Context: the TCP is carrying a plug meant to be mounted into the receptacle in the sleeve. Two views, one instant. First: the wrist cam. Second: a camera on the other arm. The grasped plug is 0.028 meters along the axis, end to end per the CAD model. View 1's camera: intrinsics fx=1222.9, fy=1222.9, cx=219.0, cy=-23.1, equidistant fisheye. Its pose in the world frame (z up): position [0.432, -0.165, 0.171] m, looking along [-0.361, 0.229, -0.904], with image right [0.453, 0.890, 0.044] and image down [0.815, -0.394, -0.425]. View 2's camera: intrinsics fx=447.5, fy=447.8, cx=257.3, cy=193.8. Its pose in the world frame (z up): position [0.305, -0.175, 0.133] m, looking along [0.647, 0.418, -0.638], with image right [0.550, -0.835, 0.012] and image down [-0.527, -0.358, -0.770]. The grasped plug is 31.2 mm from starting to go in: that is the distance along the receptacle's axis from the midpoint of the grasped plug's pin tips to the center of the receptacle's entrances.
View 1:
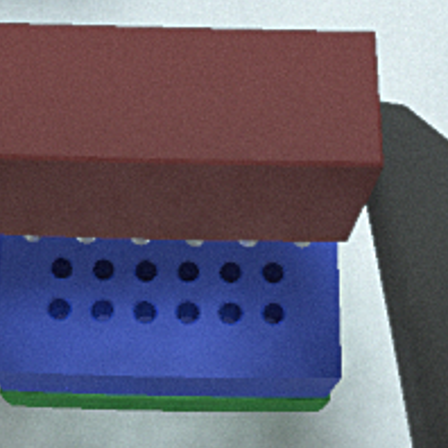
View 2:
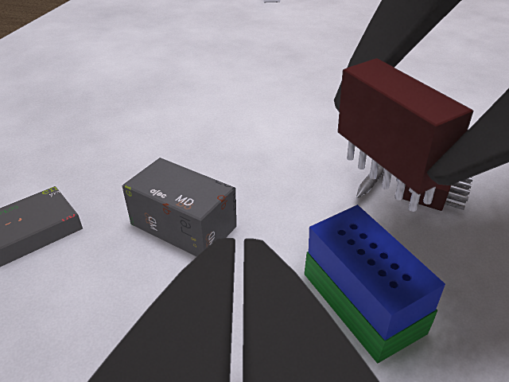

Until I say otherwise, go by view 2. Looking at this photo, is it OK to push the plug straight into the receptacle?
Yes. It's lined up and straight, so slide it straight in.
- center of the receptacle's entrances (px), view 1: (166, 290)
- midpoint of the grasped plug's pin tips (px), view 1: (168, 210)
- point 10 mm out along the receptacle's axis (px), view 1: (167, 268)
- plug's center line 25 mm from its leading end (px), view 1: (170, 107)
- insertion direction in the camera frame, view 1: [-0.04, 0.49, 0.87]
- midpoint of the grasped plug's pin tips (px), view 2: (386, 178)
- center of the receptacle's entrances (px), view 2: (372, 253)
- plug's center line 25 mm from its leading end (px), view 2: (401, 98)
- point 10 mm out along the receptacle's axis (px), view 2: (376, 231)
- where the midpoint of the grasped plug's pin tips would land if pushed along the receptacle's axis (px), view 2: (372, 253)
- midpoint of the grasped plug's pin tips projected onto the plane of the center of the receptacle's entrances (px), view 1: (166, 291)
